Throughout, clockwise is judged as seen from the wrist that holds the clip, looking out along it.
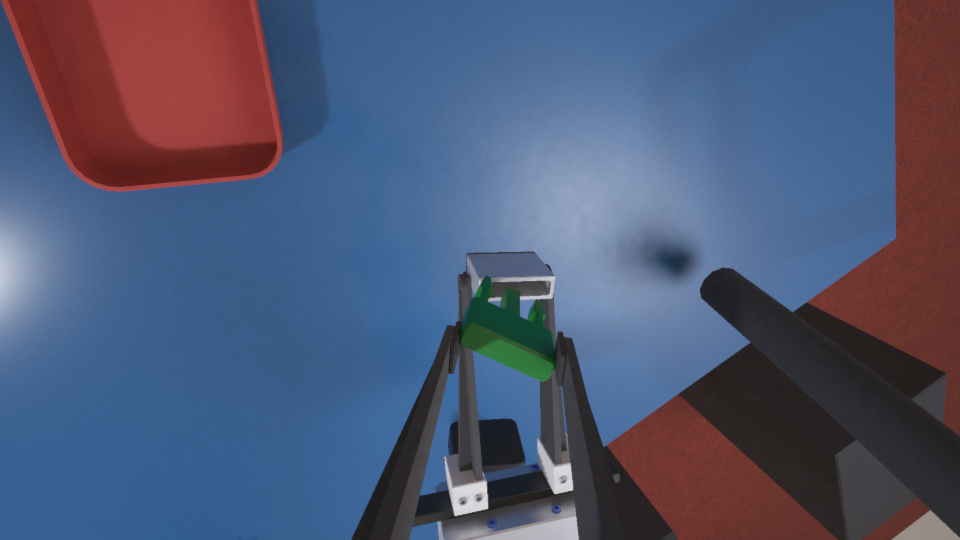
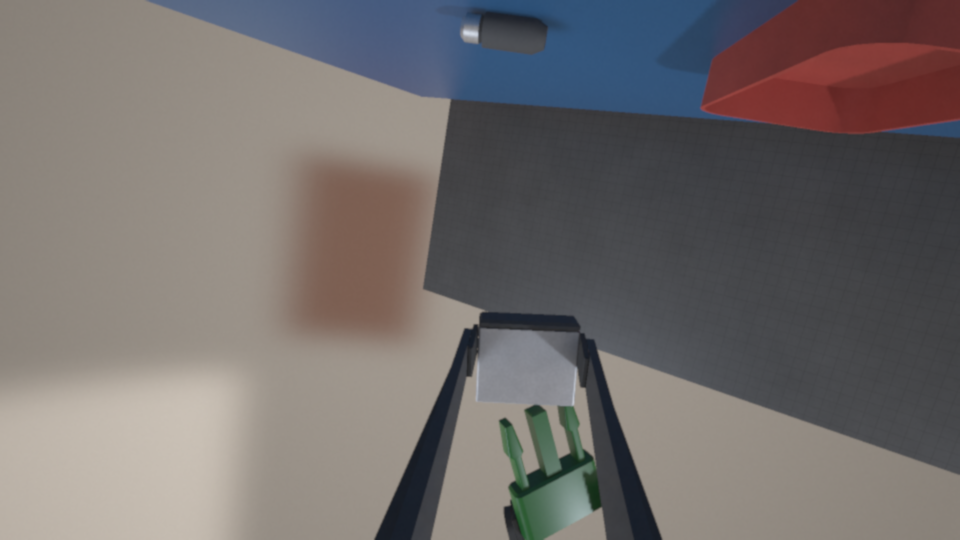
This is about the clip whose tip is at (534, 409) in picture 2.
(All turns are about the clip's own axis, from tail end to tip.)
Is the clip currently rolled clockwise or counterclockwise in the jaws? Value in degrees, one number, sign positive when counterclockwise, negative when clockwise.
-21

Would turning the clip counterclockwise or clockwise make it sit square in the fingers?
Counterclockwise

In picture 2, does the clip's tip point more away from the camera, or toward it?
Toward
